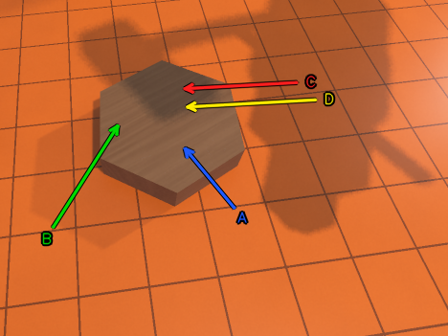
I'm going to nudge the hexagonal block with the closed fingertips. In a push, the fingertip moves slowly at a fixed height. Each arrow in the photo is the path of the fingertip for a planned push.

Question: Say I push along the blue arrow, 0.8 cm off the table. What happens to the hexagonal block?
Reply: It slides along with almost no turn.
